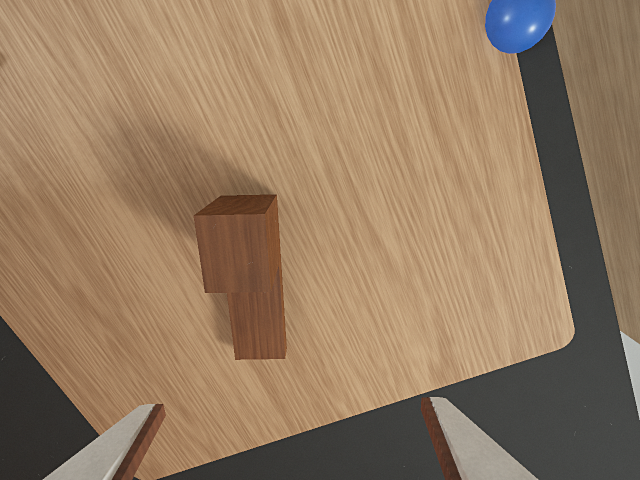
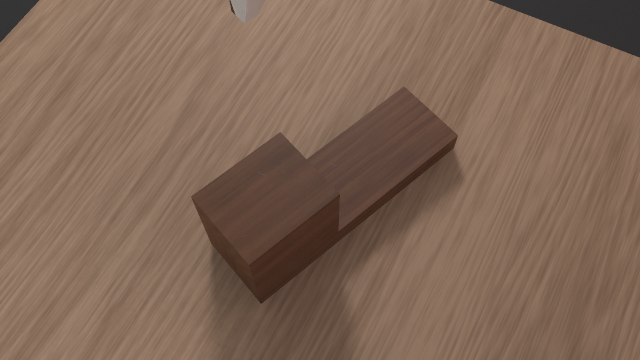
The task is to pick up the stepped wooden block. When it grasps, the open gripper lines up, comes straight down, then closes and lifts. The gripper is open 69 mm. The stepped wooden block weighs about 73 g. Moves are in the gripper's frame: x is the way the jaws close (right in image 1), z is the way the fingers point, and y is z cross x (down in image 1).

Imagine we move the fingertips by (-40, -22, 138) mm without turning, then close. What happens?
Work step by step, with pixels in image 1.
Open fingertips: (189, 211) and (298, 207)
Their height above the table: 14 mm
Way in: clear.
The fingers overlap it by 38 mm from their tips.
Width at the pads: 36 mm
Once gripped, the pads press on it head-on.
Weight: about 73 g
Center of mass: (248, 262), 34 mm horizontally from the middle of where it's gripped
The pads can hold that.
Answer: It's held firmly, and lifts cleanly.

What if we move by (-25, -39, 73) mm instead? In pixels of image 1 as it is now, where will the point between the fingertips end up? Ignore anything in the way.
(242, 205)

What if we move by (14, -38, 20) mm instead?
(339, 244)

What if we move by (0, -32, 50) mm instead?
(297, 235)

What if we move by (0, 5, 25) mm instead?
(299, 359)

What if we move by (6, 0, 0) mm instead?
(313, 405)

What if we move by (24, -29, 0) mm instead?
(382, 307)

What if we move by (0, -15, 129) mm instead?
(307, 221)

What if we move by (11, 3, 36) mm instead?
(328, 335)
